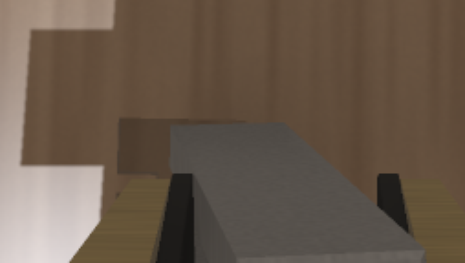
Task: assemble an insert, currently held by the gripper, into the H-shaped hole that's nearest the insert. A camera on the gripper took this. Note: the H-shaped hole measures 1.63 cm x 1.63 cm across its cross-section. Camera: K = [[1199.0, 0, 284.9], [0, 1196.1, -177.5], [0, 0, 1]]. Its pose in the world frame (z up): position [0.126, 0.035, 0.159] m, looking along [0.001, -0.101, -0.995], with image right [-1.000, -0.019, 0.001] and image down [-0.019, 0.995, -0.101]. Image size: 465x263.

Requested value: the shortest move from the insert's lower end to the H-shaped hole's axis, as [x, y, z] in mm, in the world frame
[5.9, 0.9, 0.0]
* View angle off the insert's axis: 13.3°
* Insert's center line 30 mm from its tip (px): x=263, y=241
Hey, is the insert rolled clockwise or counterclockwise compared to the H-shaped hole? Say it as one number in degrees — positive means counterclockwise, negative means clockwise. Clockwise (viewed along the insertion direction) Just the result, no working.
1.1
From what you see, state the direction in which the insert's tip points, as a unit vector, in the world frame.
[0.17, 0.00, -0.99]
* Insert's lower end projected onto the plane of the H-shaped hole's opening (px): x=227, y=177
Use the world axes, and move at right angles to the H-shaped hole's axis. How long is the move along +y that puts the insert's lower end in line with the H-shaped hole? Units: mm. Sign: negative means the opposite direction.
0.9
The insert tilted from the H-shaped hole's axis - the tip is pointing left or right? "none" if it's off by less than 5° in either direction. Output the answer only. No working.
Left
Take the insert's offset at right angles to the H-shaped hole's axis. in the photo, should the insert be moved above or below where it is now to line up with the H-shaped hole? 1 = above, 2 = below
2
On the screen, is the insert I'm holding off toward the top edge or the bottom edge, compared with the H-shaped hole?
top
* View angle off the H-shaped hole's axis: 12.0°
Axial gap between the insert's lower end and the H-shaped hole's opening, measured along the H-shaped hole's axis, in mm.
Hard to tell from nearly end-on: roughly 0 to 9 mm. A look from the side would settle it.
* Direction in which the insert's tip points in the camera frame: [-0.17, 0.09, 0.98]
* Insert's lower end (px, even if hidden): x=226, y=181
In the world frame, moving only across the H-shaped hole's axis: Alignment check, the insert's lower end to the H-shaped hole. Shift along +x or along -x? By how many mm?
+x, 5.9 mm
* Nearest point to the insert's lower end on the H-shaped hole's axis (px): x=179, y=188
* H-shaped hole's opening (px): x=180, y=184
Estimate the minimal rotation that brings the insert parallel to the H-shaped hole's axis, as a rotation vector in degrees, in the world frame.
[0, 10, 0]
